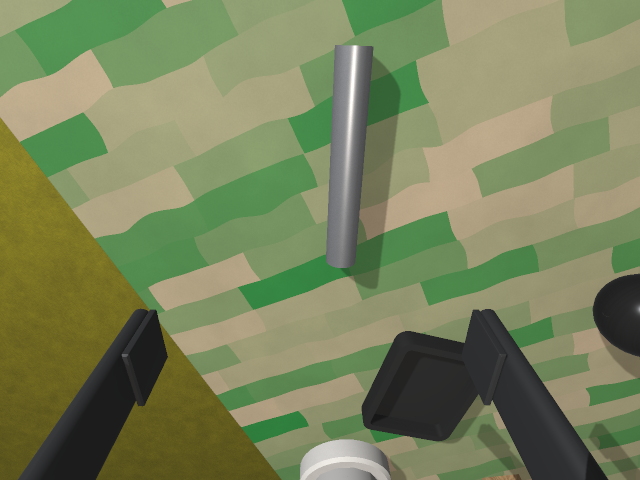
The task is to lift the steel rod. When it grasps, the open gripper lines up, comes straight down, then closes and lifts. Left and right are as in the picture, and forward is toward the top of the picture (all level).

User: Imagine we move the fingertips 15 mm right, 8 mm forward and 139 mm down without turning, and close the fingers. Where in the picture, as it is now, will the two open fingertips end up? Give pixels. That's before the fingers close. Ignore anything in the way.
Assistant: (270, 164) and (411, 165)

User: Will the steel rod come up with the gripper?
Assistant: Yes.

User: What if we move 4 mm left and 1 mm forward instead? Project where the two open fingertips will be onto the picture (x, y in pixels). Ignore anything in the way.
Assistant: (148, 331) and (453, 331)

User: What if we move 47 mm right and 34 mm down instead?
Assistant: (328, 268) and (561, 269)
